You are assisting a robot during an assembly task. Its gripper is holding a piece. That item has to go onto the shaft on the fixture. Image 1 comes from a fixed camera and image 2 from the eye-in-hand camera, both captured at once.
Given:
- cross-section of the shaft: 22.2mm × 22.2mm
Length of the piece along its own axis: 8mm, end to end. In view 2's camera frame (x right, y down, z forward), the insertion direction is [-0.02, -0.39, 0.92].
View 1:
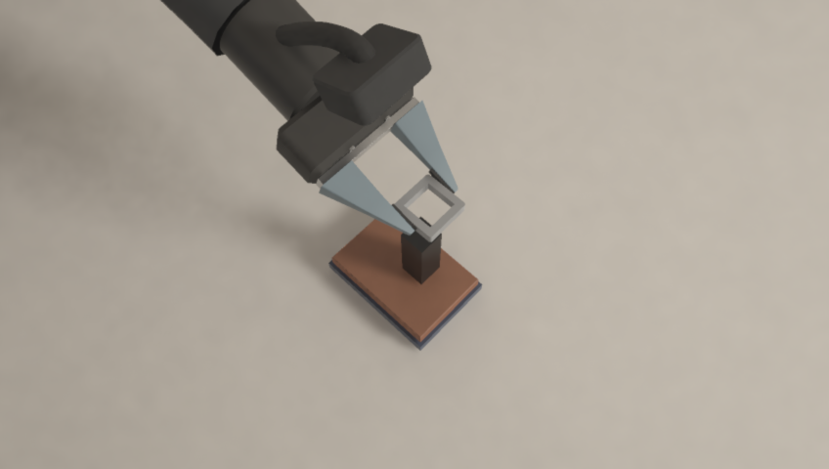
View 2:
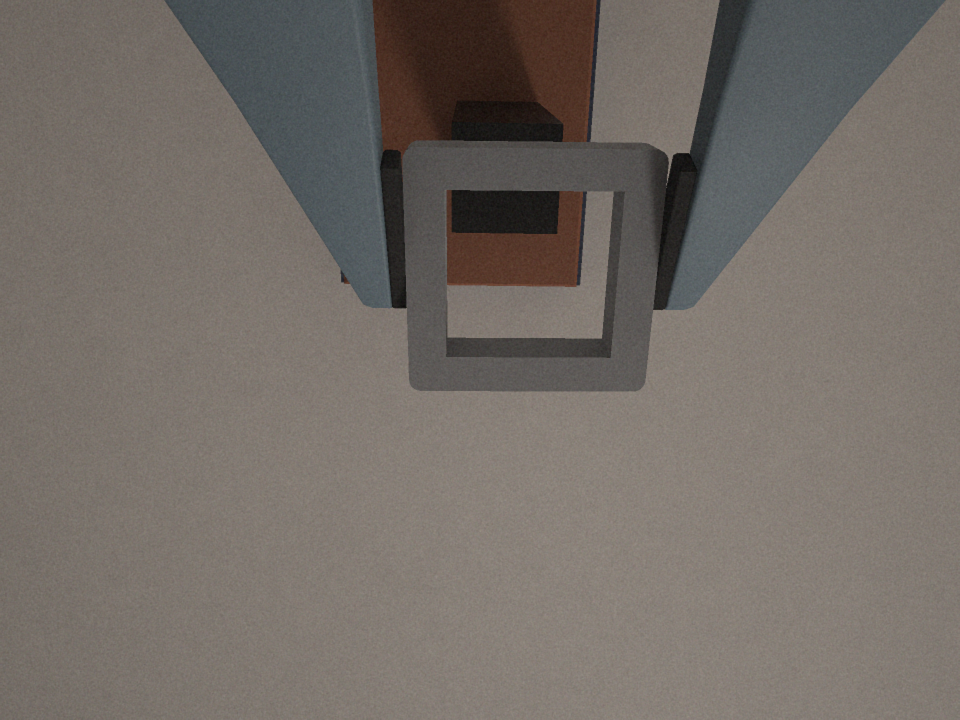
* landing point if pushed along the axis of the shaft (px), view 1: [428, 237]
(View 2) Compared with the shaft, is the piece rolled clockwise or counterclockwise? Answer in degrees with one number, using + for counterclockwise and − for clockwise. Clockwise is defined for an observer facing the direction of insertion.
0.4
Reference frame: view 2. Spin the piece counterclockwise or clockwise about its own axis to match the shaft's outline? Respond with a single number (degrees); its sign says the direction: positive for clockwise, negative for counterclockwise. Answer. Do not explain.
0.4
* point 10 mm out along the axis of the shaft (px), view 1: [421, 228]
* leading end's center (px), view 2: [527, 262]
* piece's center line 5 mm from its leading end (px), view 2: [530, 272]
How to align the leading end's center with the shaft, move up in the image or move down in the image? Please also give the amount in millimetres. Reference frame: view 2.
5.7 mm up
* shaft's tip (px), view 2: [506, 179]
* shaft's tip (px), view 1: [421, 234]
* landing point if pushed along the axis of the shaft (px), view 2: [513, 207]
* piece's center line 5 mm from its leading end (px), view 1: [429, 207]
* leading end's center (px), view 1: [429, 210]
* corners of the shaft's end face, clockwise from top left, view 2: [451, 121], [563, 123], [557, 234], [451, 232]
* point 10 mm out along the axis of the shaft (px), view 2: [508, 188]
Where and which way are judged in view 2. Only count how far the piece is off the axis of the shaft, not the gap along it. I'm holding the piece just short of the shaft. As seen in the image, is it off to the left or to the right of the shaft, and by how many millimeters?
To the right, 1.5 mm
